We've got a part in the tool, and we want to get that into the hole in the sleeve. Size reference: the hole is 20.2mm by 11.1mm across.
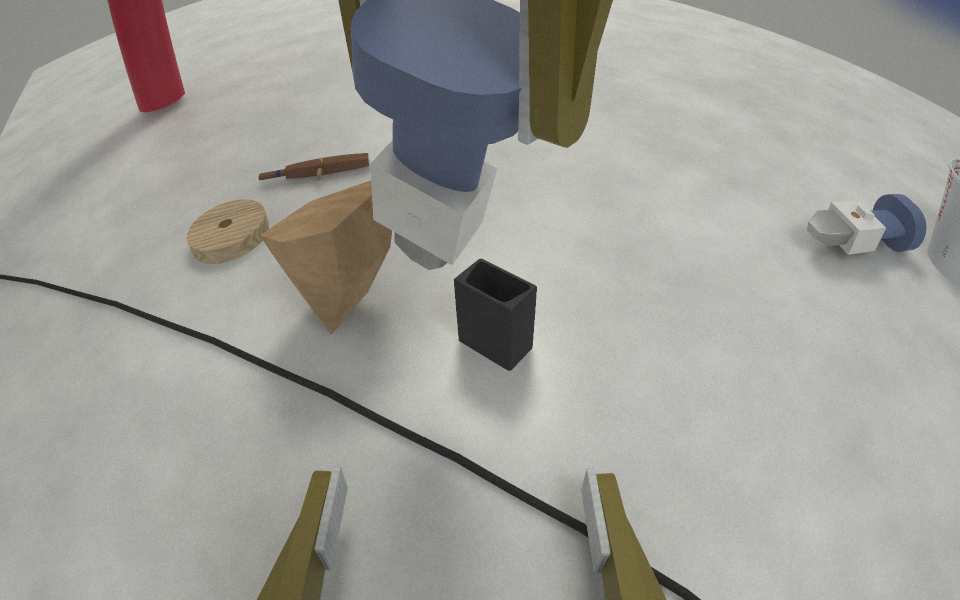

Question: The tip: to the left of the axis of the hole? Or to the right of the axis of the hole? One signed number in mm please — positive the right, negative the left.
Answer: -20.4

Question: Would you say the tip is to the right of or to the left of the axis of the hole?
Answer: Left

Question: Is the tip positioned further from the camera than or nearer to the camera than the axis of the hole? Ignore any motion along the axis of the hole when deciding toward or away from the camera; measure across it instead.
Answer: Nearer

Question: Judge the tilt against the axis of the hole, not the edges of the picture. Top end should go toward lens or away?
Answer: away

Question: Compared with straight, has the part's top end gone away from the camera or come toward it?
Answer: Toward

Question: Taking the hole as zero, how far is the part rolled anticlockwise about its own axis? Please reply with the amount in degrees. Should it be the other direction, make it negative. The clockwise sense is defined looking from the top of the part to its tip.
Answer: +11

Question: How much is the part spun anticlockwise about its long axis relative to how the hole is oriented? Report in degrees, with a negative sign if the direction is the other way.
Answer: +11

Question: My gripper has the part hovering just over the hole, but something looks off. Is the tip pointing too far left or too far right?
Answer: Too far left.

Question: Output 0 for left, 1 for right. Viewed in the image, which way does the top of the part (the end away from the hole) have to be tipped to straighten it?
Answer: 0
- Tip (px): (424, 258)
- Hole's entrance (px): (495, 282)
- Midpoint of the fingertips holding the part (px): (458, 108)
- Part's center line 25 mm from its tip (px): (429, 209)
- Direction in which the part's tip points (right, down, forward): [-0.16, 0.41, 0.90]
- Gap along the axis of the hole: 13.7 mm
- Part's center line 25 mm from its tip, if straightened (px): (415, 183)
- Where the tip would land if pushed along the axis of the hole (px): (428, 294)
